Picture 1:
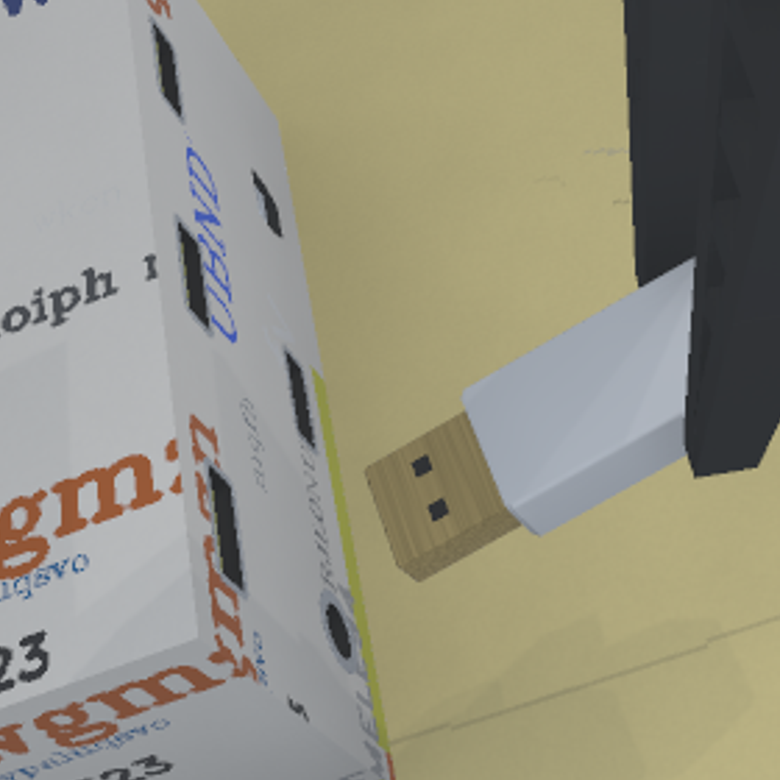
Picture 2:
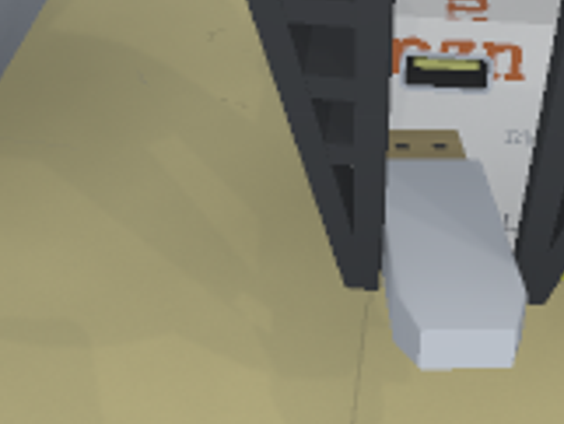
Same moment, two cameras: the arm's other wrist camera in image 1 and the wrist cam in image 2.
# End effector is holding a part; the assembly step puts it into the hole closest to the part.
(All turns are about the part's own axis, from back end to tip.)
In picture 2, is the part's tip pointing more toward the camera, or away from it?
away
